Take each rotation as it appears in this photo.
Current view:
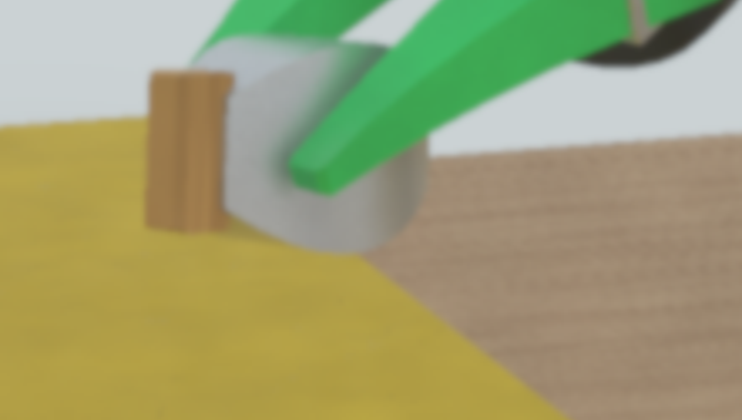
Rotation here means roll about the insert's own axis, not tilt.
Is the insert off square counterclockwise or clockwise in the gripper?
counterclockwise
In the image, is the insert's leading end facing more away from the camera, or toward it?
toward
